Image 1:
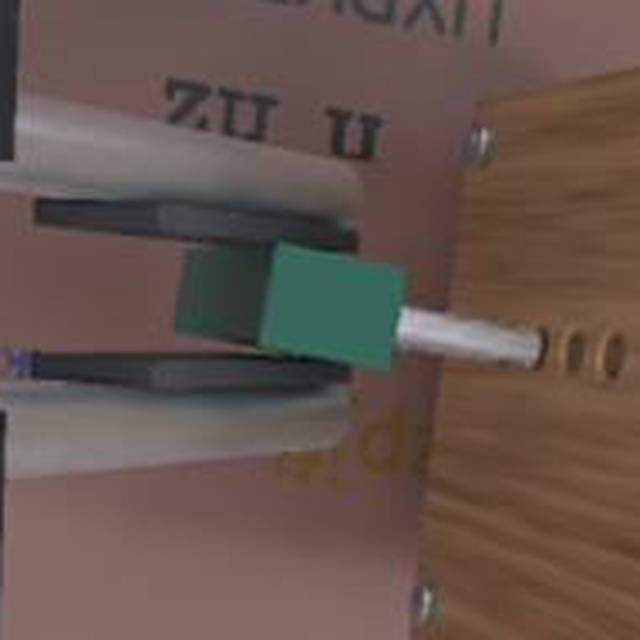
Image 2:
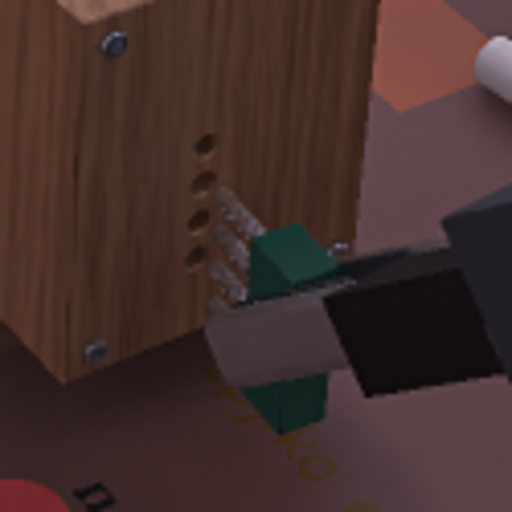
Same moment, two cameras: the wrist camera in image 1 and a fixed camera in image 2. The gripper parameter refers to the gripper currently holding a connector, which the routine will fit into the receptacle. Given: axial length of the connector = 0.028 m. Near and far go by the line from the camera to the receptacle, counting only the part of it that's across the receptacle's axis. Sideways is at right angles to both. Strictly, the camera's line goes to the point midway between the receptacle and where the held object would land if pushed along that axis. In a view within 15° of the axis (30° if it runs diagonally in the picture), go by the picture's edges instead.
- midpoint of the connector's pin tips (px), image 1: x=482, y=343
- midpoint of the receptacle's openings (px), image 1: x=553, y=349
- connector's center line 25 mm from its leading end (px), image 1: x=245, y=297
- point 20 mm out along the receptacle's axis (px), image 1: x=362, y=325
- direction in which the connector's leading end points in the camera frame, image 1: [0.91, 0.14, 0.39]
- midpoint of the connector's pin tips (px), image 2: x=217, y=250
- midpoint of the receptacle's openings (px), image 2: x=202, y=203
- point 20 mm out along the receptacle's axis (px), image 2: x=274, y=272
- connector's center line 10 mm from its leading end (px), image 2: x=249, y=286
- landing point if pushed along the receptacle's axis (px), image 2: x=201, y=235
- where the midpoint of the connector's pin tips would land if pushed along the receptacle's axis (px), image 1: x=523, y=348

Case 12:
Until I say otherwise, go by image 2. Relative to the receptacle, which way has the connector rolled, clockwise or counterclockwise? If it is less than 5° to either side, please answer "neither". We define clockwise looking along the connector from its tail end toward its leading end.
neither

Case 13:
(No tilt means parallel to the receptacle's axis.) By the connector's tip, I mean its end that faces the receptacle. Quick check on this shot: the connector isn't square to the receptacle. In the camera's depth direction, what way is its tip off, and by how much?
Away from the camera, 2°

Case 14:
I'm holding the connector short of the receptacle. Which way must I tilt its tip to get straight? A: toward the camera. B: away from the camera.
A

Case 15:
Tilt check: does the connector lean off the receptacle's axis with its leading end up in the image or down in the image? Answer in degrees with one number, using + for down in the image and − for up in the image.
-3

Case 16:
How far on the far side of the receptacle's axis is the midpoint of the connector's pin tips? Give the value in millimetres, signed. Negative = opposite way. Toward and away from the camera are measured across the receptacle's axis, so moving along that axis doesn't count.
+5.8

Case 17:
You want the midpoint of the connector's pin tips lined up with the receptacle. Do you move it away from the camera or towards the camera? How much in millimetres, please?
towards, 5.8 mm

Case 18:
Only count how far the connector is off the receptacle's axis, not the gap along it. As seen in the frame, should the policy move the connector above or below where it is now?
Above

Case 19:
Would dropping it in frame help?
No
